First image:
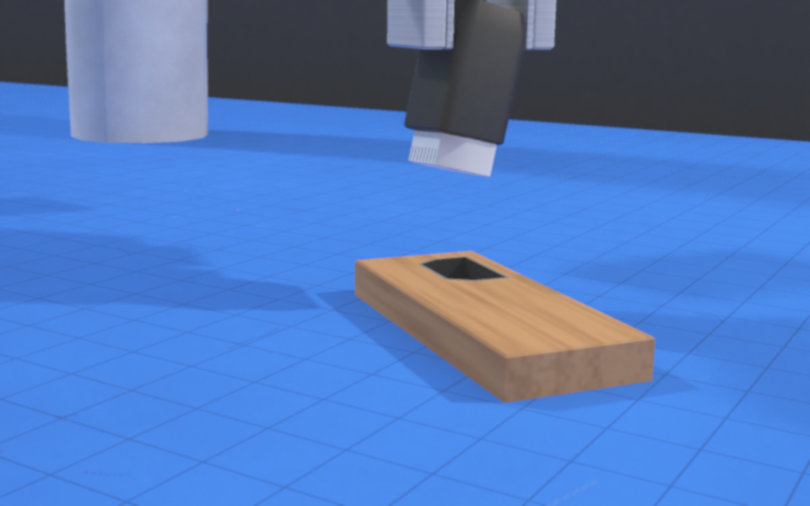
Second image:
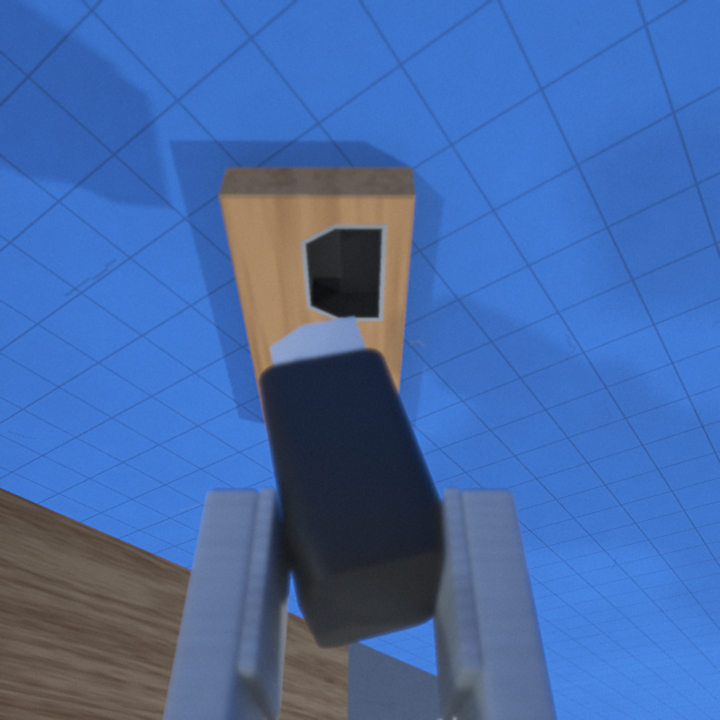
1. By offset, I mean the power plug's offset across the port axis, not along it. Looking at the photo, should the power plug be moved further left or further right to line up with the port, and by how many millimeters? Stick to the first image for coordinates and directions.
Further right, 4.4 mm
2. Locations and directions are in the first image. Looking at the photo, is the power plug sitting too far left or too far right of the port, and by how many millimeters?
Too far left, 4.4 mm
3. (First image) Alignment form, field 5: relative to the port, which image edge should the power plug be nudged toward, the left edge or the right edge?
Right edge
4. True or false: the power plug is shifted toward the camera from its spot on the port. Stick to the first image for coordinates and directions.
True
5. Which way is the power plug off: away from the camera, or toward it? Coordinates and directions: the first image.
toward
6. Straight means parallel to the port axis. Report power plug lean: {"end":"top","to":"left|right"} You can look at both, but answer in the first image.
{"end":"top","to":"right"}
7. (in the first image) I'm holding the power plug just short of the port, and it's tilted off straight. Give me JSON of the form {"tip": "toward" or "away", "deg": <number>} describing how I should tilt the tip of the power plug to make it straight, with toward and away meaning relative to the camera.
{"tip": "away", "deg": 10}
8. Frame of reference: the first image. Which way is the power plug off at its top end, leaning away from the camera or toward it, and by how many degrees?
Away from the camera, 10°
